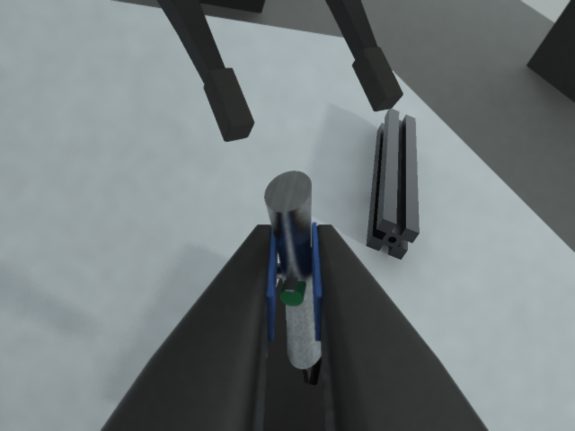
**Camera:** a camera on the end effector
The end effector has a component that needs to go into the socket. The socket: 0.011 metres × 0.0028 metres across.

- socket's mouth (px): (315, 370)
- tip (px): (308, 370)
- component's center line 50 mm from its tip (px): (294, 242)
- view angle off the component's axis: 38 deg
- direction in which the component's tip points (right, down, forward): [0.09, 0.81, 0.58]
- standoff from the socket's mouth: 7.0 mm
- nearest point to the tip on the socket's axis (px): (315, 356)
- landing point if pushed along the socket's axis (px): (308, 384)
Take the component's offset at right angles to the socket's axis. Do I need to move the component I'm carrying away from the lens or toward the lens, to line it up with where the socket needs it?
I need to move it away from the lens.
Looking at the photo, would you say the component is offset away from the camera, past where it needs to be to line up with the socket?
No
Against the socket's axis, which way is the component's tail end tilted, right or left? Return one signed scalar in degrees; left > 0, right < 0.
4
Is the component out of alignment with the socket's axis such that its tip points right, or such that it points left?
right
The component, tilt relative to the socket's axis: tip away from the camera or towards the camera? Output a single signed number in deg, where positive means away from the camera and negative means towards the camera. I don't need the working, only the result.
-1
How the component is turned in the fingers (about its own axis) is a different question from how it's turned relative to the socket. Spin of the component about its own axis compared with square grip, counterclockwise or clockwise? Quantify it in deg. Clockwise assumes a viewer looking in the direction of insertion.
clockwise, 9 deg
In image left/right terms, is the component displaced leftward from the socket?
Yes
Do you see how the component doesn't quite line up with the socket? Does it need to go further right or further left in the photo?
It needs to go further right.
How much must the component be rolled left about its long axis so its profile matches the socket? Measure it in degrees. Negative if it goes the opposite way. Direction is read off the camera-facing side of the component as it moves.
2
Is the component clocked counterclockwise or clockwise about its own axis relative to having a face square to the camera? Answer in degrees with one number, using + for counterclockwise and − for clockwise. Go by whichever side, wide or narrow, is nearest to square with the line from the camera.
-13
